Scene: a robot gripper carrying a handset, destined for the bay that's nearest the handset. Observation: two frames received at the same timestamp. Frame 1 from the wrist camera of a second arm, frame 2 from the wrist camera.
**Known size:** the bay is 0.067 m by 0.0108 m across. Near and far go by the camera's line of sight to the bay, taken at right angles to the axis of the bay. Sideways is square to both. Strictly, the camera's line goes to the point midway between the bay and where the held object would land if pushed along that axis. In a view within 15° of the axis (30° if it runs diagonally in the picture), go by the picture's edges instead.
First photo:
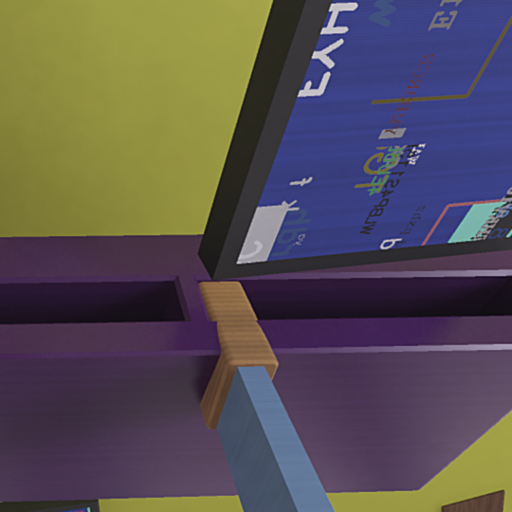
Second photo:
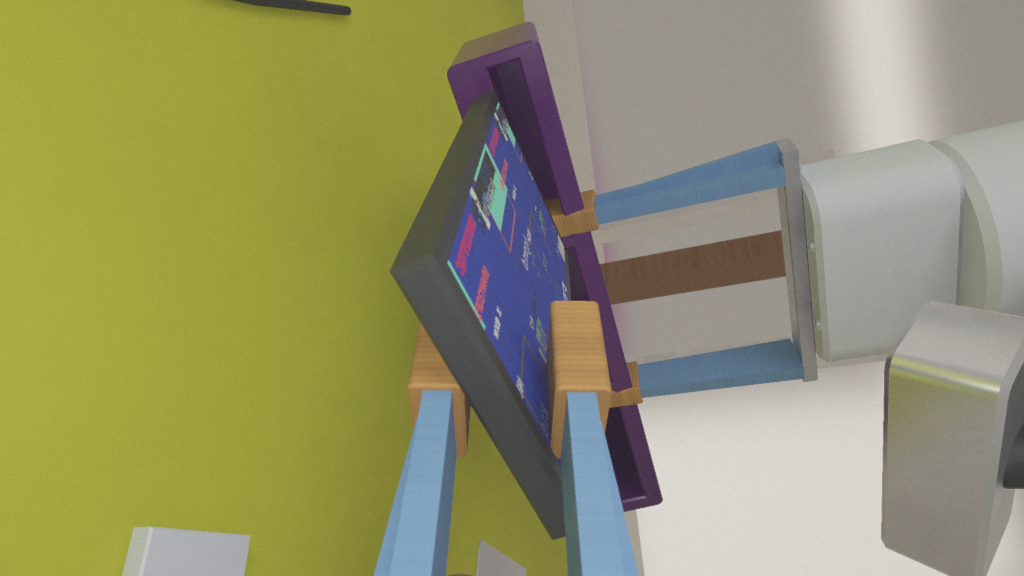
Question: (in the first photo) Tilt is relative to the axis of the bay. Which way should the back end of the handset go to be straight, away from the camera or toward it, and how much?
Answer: Toward the camera, 2 degrees.

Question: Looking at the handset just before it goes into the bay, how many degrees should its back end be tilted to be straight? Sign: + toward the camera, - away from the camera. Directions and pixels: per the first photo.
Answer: +2°

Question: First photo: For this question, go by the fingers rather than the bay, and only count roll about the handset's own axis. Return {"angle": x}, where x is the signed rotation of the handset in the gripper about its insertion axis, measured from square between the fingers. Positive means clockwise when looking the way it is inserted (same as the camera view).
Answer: {"angle": -25}

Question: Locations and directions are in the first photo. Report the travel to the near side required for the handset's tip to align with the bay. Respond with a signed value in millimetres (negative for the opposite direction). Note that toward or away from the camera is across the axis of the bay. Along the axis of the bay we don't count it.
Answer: 0.5

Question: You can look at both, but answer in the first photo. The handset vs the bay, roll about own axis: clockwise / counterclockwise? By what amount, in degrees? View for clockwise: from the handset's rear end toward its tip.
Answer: Counterclockwise, 7°

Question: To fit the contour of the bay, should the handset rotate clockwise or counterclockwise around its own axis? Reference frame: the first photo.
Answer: Clockwise

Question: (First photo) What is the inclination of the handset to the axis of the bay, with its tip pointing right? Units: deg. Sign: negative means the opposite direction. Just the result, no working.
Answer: 1
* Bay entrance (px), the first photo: (368, 294)
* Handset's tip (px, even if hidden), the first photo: (355, 256)
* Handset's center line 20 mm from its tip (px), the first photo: (402, 171)
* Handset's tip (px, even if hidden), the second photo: (523, 178)
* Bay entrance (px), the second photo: (531, 159)
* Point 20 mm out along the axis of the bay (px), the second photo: (532, 176)
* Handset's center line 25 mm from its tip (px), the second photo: (521, 203)
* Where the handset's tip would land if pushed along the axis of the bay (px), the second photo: (523, 172)
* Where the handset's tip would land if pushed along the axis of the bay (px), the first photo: (341, 279)

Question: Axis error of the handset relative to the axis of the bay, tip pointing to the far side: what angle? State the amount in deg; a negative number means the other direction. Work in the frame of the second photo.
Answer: 0

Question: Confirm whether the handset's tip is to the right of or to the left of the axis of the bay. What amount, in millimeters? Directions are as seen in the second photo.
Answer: Left, 3.1 mm
